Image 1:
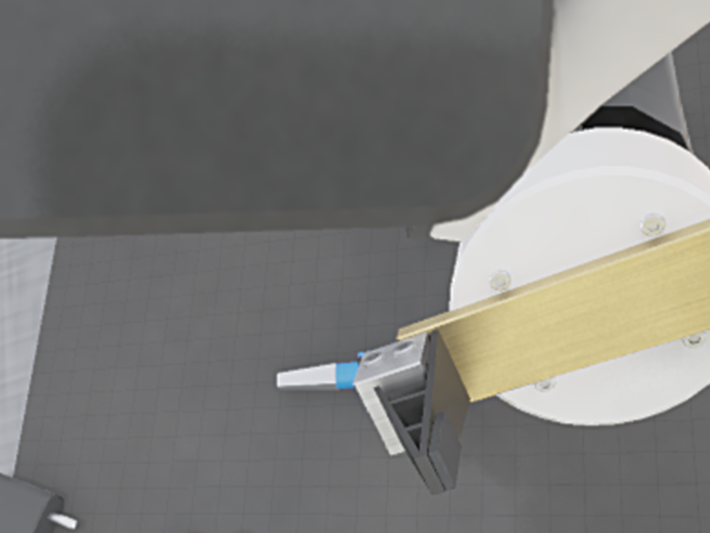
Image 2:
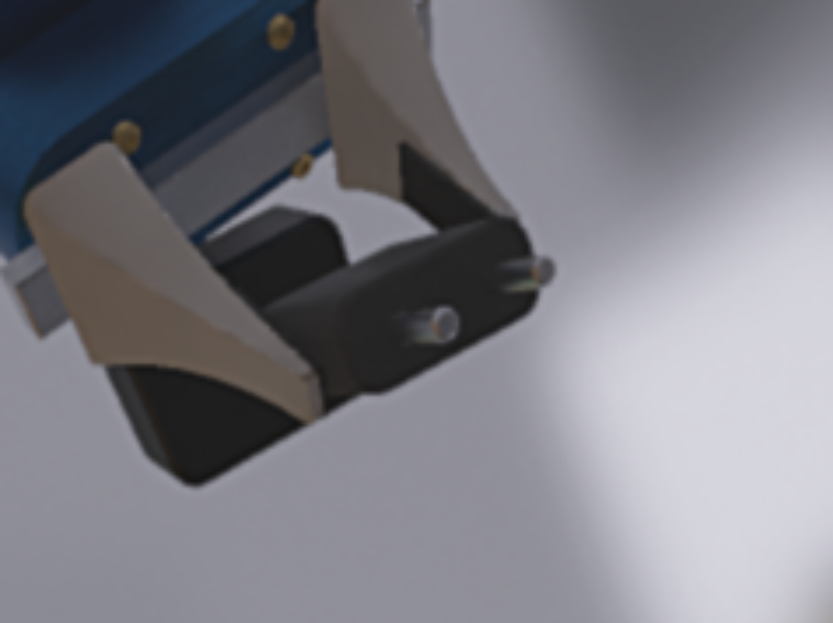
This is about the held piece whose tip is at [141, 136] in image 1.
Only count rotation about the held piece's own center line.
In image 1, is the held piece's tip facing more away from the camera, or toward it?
away
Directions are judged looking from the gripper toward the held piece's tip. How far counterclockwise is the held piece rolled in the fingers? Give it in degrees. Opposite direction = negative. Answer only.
8
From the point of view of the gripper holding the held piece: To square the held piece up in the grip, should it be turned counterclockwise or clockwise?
clockwise
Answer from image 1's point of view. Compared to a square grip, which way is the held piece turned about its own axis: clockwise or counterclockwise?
counterclockwise
